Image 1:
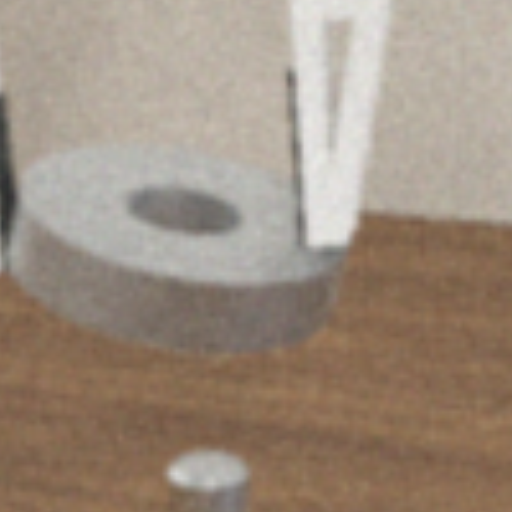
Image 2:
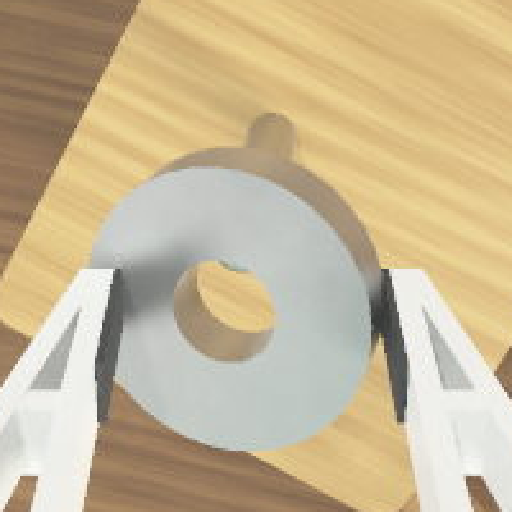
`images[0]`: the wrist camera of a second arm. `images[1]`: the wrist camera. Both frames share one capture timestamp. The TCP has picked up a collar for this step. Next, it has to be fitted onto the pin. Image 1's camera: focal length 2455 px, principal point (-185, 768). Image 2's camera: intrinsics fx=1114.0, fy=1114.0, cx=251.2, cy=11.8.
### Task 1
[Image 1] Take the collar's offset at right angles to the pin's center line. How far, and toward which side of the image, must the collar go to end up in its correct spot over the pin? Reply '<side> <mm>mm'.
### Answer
right 4.8mm
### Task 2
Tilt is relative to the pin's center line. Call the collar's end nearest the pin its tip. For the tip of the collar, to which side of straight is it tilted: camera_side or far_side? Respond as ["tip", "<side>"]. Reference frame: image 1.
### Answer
["tip", "far_side"]
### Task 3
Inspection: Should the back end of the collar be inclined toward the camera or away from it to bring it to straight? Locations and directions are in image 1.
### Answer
The back end should be inclined 5° away from the camera.
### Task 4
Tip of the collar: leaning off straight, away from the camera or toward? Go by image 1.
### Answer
Away
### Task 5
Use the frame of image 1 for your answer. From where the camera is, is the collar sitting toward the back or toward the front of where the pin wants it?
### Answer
front
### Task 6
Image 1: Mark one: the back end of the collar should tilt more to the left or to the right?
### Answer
left
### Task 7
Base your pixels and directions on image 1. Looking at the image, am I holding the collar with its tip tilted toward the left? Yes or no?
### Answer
Yes
